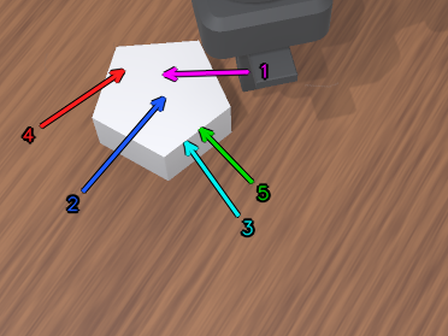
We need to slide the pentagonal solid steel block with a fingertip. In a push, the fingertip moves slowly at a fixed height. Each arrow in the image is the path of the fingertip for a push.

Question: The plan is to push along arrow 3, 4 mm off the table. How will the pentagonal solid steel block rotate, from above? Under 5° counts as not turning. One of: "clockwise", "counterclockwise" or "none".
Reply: none
